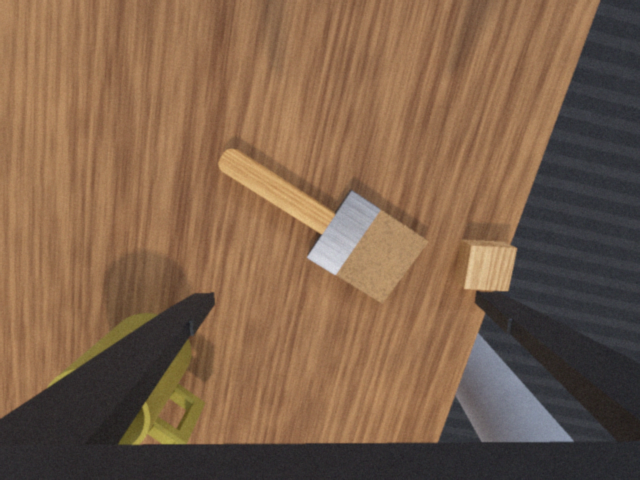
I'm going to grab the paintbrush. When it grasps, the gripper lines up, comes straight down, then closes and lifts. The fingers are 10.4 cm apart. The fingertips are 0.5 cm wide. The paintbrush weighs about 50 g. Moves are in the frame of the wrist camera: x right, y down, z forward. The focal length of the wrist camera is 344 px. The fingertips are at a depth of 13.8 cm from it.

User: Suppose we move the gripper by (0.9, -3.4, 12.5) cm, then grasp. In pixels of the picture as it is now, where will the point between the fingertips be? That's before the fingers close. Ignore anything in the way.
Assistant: (345, 225)

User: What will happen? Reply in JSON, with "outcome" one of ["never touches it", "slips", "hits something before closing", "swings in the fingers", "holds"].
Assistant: {"outcome": "holds"}

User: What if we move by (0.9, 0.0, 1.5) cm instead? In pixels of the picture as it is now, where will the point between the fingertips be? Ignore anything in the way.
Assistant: (363, 291)

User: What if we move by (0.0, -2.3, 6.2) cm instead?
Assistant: (337, 240)
